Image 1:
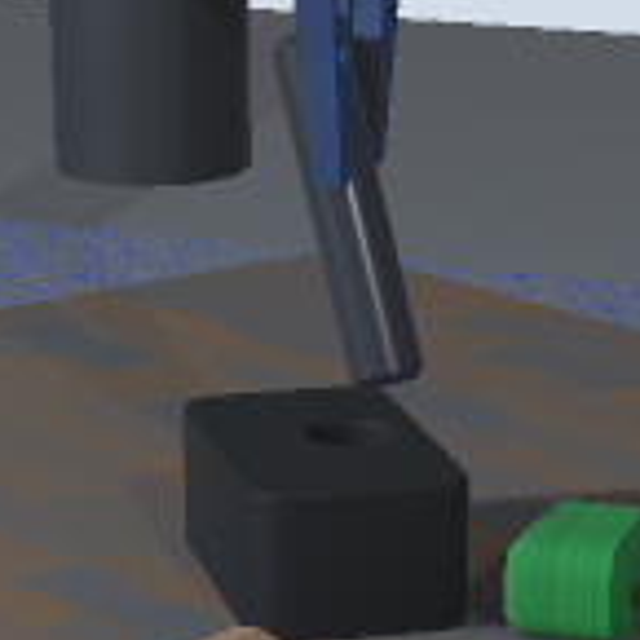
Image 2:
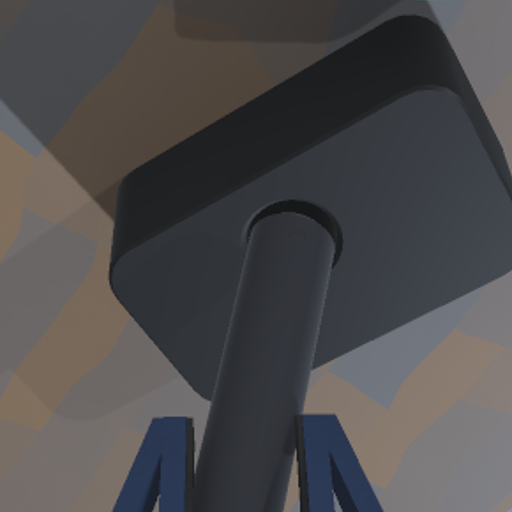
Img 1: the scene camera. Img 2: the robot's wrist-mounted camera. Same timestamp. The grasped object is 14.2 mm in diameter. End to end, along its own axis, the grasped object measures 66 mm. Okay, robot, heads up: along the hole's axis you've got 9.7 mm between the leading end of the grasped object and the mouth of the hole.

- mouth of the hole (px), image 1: (349,432)
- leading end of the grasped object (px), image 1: (390,384)
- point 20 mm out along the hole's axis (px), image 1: (348,327)
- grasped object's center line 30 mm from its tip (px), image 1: (352,226)
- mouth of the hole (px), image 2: (291,243)
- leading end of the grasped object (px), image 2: (294,234)
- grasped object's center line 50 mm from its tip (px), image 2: (238,494)
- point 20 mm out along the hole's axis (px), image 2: (297,310)
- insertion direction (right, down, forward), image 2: [-0.06, -0.72, 0.69]
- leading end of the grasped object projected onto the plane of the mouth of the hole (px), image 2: (292,203)
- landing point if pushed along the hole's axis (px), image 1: (390,435)
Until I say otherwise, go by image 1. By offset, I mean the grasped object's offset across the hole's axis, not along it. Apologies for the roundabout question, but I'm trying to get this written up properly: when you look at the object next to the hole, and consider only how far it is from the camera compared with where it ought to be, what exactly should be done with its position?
Move it farther from the camera
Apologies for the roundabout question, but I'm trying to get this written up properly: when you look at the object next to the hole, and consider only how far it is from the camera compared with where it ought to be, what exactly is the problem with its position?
It's too close to the camera
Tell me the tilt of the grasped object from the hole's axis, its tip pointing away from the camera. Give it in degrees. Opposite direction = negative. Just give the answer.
-17
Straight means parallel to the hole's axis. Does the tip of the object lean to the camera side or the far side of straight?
It leans to the camera side, by 17°.
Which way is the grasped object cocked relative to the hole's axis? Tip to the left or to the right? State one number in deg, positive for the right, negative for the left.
14
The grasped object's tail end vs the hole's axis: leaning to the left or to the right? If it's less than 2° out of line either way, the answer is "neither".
left
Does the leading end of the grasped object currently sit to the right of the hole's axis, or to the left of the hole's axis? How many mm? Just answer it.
right, 7.6 mm
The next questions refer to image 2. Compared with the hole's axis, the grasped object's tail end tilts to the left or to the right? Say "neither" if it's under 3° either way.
left
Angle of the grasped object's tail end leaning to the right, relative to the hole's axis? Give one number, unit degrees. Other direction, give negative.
-13
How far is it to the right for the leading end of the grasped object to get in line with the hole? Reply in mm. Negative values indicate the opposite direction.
-0.6
